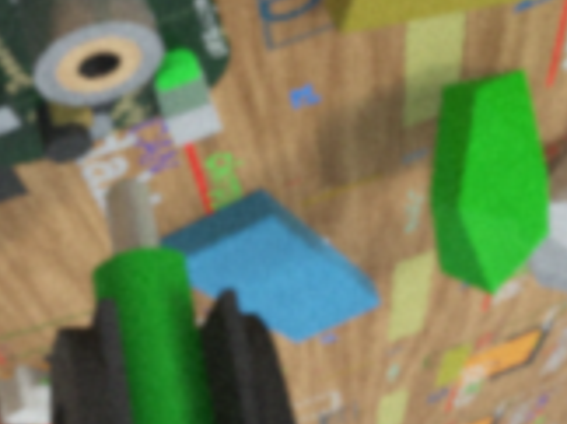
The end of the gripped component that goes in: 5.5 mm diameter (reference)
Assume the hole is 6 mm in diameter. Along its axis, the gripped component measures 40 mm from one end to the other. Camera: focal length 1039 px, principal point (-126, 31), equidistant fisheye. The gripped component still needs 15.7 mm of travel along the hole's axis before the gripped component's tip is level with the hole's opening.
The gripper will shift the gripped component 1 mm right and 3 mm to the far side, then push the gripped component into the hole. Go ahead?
No. That move goes the wrong way. Tilt the gripped component's tail end 5° right, pivoting on its tip. Move the gripped component 1 mm right and 3 mm to the near side. Then guide it straight in.
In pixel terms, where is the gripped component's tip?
(124, 186)
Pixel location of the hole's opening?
(99, 65)
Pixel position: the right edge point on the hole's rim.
(121, 58)
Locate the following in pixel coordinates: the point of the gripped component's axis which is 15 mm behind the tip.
(143, 301)
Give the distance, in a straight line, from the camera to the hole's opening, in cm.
13.0 cm
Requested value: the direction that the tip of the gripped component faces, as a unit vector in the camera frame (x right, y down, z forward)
[-0.02, -0.77, 0.64]
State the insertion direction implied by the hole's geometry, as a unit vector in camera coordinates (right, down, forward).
[-0.11, -0.77, 0.63]
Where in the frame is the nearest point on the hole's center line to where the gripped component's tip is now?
(130, 171)
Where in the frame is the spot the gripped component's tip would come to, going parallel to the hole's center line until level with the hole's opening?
(95, 81)
